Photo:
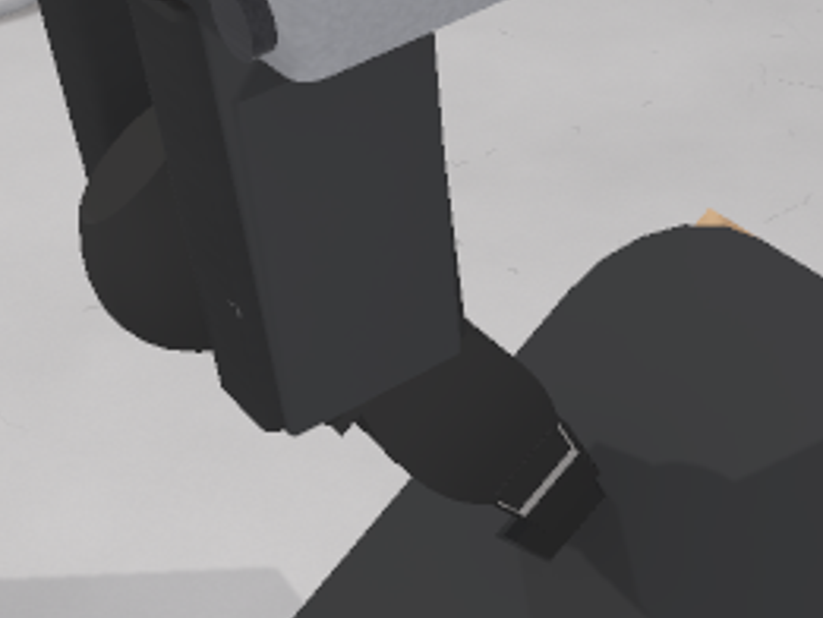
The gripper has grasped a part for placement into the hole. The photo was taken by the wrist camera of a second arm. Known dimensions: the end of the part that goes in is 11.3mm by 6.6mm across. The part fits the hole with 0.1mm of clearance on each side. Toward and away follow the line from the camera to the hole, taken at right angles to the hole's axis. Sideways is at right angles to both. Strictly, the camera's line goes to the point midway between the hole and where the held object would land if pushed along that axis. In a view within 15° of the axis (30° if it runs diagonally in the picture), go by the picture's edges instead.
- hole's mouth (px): (555, 509)
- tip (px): (555, 485)
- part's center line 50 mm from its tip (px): (289, 280)
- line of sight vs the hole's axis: 38.3°
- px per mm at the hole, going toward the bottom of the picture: 9.7
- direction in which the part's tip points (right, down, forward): [0.53, 0.39, 0.76]
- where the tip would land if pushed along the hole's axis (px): (567, 495)
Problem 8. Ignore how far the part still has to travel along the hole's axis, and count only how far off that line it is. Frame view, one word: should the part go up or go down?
down
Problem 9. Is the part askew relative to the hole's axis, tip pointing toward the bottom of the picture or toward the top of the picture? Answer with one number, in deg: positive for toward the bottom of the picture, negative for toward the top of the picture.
-0.4
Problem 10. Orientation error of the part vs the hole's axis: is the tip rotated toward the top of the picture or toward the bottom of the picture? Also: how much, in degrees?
up, 0.4°
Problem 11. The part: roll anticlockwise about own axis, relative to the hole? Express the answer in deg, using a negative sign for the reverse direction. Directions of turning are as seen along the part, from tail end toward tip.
0.0
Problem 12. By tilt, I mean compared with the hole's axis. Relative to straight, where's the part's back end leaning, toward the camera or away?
It's leaning toward the camera.
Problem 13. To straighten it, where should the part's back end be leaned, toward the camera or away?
It should be leaned away from the camera.
